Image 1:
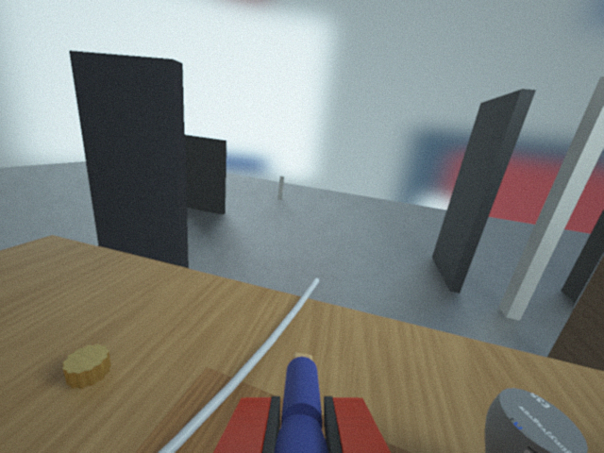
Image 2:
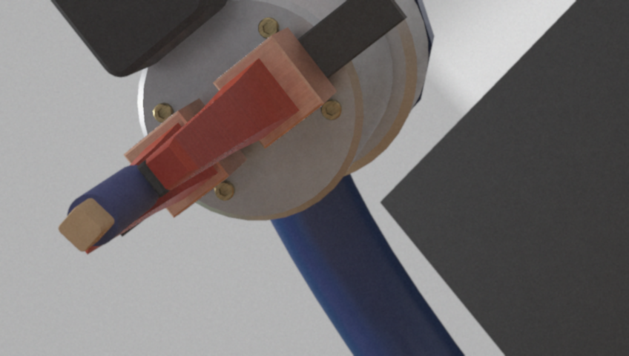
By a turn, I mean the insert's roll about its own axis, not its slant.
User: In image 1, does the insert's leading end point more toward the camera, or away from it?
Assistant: Away

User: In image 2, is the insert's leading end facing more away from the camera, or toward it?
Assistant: Toward

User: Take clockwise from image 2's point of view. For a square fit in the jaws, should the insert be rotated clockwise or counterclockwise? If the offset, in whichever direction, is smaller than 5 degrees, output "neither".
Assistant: Clockwise
